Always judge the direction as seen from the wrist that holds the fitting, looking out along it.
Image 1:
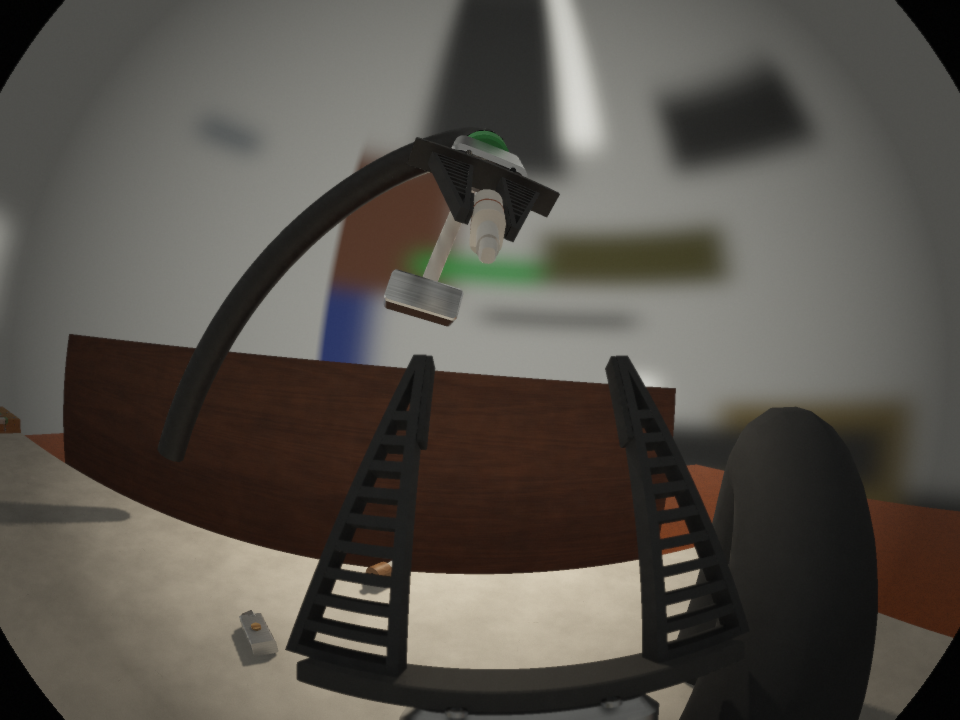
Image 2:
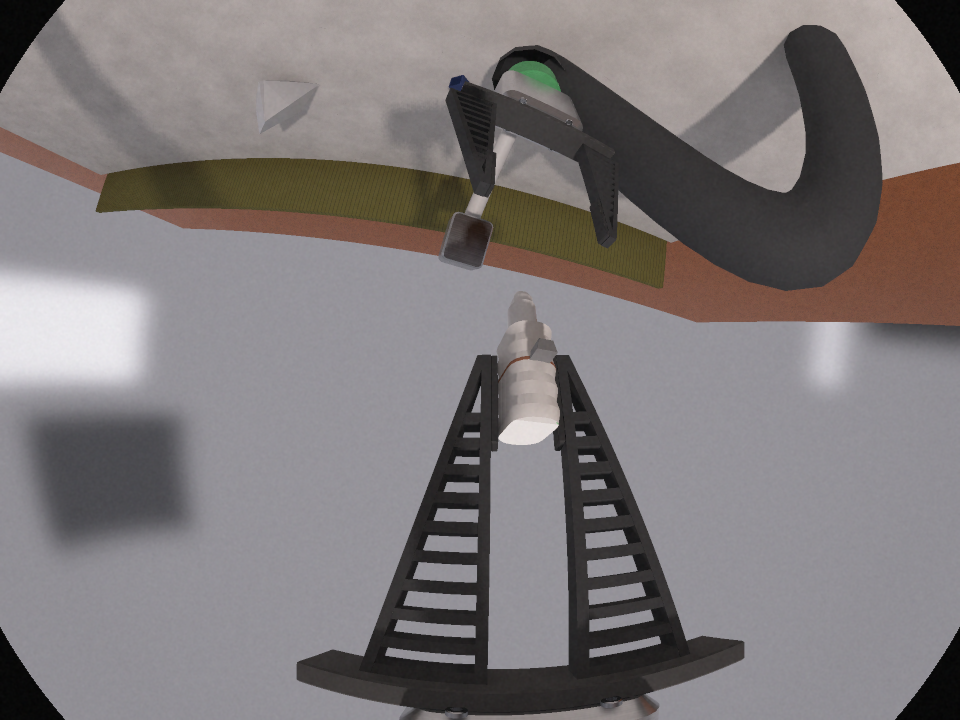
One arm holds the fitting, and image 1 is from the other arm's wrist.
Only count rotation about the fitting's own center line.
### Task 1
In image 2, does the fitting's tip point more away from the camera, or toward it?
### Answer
away

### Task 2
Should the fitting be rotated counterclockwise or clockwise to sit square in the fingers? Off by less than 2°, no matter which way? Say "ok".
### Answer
counterclockwise
